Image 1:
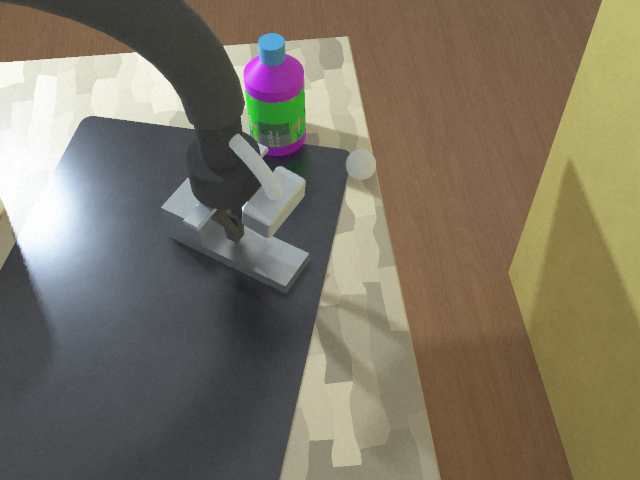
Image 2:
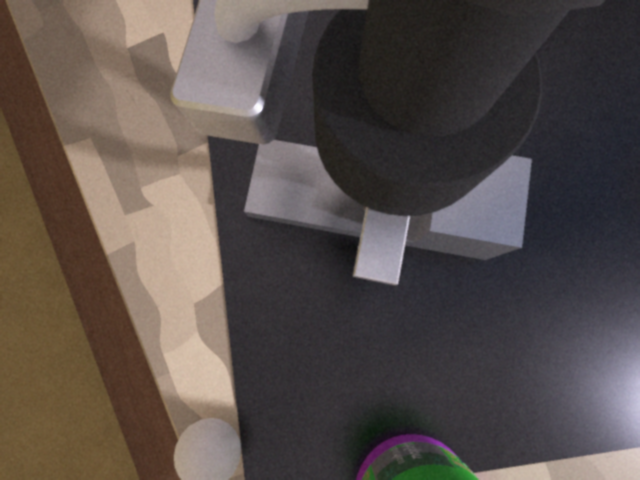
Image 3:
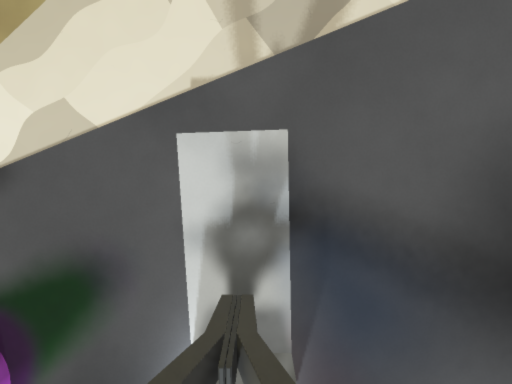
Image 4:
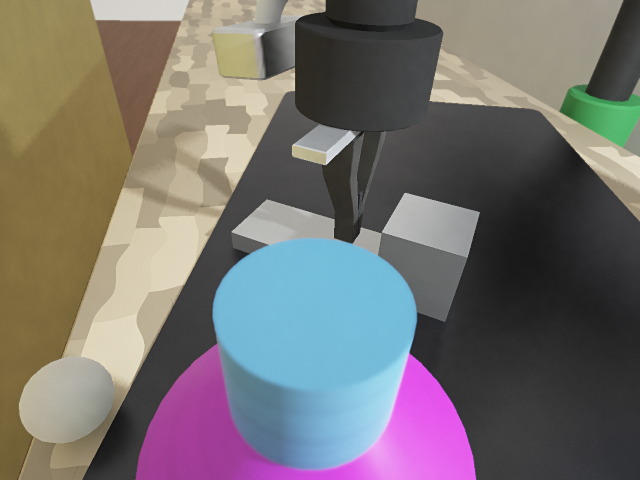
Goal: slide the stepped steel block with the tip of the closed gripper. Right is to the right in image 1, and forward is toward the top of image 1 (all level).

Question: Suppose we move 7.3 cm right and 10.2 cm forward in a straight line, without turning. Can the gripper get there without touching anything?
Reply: Yes.
